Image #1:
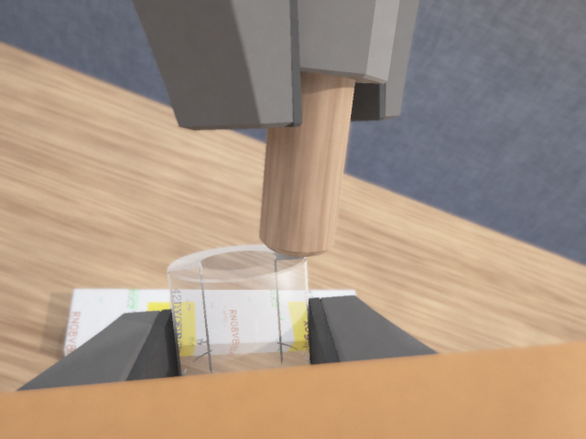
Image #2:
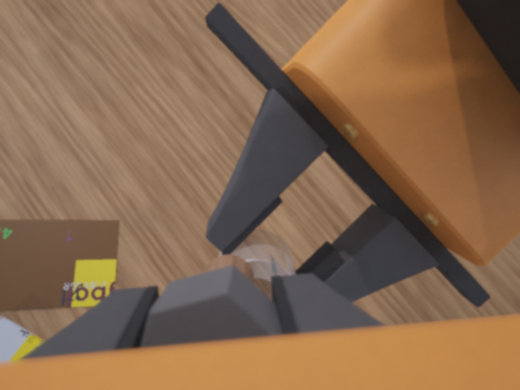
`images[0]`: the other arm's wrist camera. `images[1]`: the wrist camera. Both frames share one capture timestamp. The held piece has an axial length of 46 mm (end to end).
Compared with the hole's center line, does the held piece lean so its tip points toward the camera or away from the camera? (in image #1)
Away
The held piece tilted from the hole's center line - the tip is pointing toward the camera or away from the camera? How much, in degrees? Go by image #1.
7° away
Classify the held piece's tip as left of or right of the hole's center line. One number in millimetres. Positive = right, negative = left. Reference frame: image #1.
11
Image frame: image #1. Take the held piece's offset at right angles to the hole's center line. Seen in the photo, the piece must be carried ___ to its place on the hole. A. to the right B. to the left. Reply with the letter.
B
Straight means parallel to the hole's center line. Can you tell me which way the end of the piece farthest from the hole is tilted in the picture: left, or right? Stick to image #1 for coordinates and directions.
Right
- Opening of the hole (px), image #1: (237, 259)
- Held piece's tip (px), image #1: (295, 246)
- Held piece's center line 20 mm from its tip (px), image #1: (306, 138)
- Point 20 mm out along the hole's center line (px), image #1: (229, 152)
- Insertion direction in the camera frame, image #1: [0.06, 0.98, 0.17]
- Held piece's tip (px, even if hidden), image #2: (229, 278)
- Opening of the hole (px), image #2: (255, 300)
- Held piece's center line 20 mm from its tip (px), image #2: (222, 305)
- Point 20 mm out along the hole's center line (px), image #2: (257, 345)
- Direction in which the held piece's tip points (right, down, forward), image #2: [-0.01, -0.10, 0.99]
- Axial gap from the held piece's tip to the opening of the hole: 2 mm
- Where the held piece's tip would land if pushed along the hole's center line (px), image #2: (229, 275)
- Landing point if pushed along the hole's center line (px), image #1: (296, 255)
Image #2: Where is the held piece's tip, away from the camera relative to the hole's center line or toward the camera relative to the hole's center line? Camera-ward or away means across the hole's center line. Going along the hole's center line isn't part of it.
Toward
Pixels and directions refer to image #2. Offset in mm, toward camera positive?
8 mm
